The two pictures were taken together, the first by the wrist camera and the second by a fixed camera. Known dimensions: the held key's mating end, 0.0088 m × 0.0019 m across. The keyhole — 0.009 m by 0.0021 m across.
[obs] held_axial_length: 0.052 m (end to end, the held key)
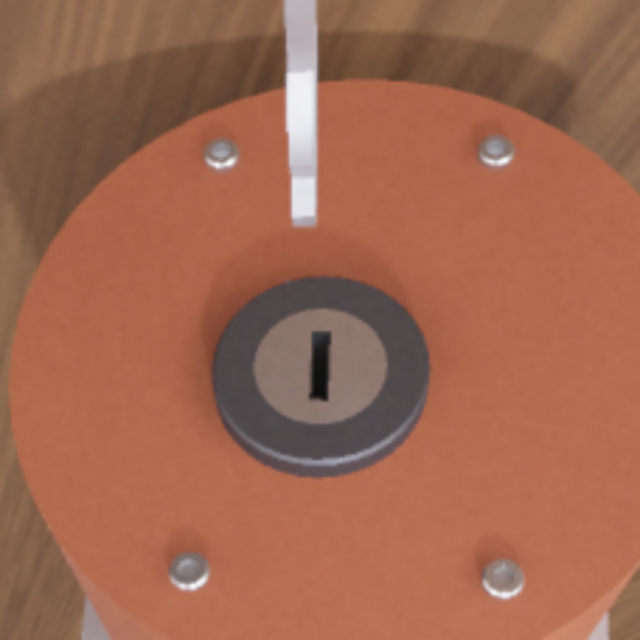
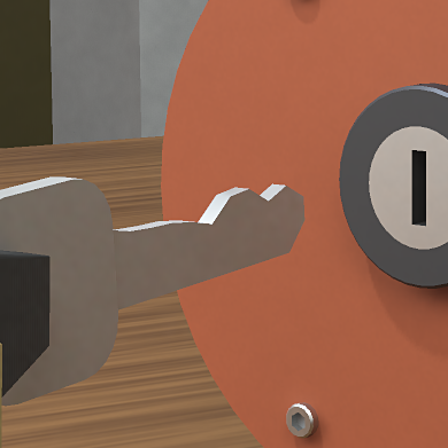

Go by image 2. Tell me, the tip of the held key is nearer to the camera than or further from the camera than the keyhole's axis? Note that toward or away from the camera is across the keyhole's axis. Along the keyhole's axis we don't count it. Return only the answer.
Nearer
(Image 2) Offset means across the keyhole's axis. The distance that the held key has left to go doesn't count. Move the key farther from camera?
Yes
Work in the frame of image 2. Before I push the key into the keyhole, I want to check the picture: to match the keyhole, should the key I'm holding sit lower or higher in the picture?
lower
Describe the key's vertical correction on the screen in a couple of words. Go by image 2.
Move it down
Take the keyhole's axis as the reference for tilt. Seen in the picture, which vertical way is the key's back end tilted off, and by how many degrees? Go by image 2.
Down, 4°
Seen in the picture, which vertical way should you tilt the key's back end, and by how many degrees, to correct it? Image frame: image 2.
Up, 4°
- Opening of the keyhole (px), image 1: (320, 365)
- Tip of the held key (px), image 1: (305, 214)
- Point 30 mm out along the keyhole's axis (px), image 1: (319, 165)
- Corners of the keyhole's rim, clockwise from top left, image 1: (312, 330), (331, 331), (328, 401), (309, 400)
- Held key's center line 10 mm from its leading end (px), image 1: (303, 122)
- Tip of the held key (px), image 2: (297, 207)
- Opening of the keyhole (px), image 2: (419, 187)
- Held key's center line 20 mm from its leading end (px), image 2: (179, 244)
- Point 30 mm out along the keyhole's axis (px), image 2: (261, 221)
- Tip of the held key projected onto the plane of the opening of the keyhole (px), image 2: (427, 180)
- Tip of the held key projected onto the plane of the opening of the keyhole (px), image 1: (308, 373)
